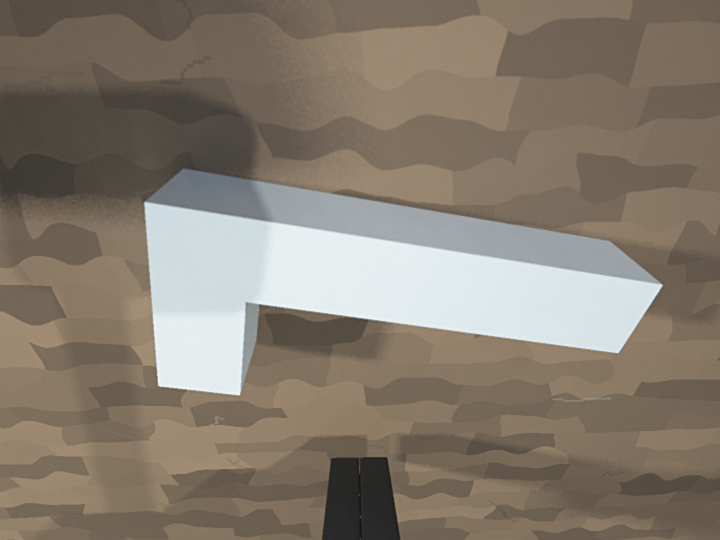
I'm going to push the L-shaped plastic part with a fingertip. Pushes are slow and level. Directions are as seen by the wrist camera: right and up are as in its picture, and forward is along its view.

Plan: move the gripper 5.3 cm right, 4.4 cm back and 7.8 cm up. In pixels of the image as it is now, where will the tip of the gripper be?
[633, 174]

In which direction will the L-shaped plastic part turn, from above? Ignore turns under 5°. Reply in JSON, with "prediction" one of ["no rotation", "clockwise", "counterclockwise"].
{"prediction": "counterclockwise"}
